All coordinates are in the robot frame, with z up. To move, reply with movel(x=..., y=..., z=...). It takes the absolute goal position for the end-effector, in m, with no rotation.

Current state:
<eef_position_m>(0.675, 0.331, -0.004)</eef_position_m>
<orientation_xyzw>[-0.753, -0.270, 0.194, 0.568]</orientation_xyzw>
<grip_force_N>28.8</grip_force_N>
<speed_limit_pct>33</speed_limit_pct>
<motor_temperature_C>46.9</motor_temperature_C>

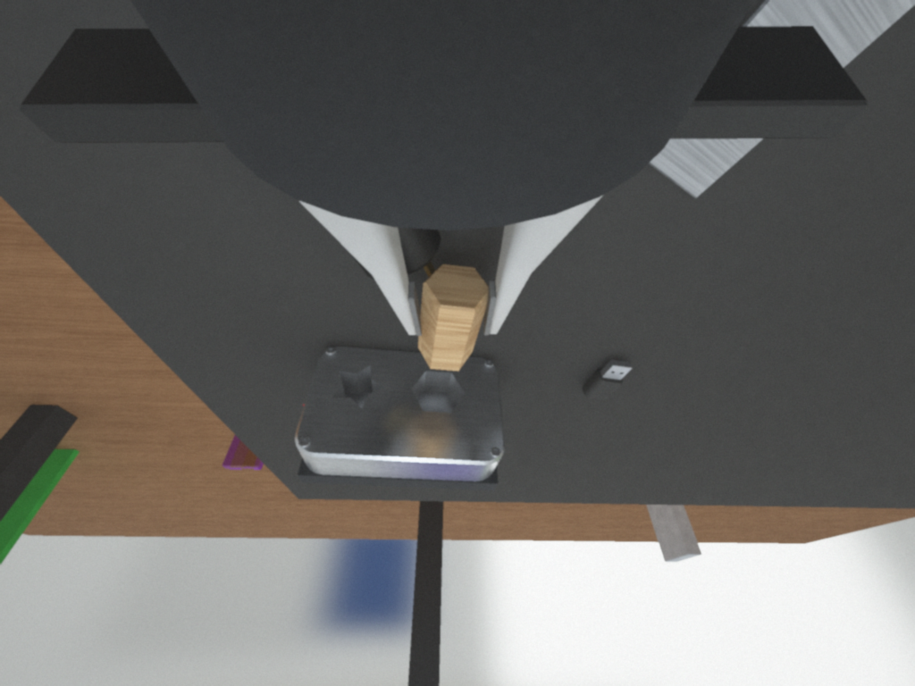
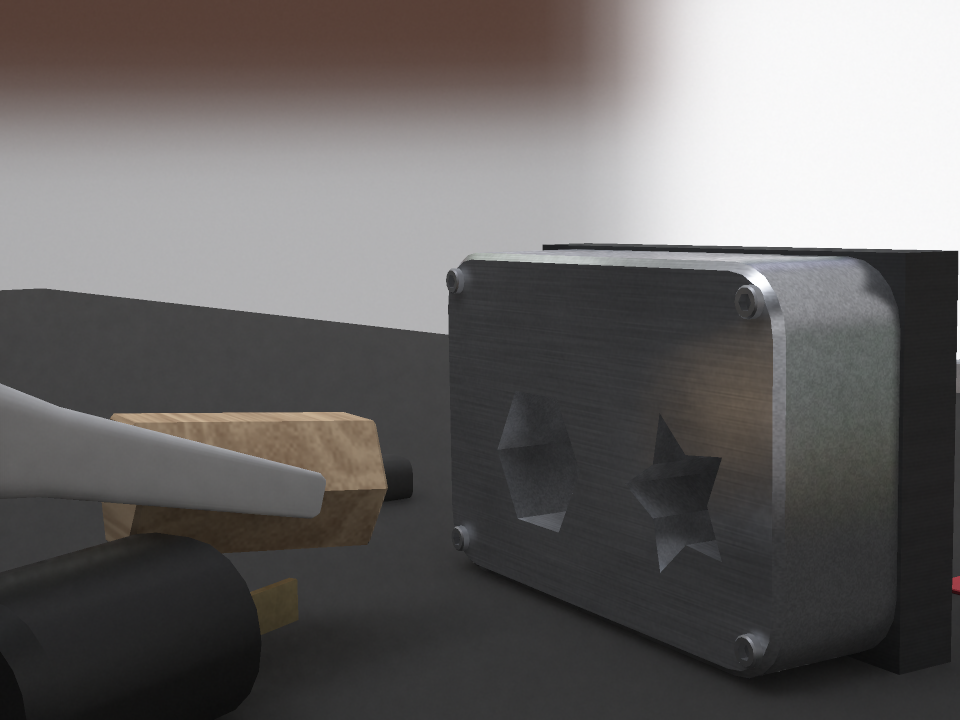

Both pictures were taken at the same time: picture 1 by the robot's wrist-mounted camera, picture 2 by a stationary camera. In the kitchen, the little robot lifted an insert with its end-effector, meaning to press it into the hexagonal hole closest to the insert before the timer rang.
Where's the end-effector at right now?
(0.675, 0.331, -0.004)
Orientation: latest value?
[-0.753, -0.270, 0.194, 0.568]
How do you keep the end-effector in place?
movel(x=0.675, y=0.331, z=-0.004)
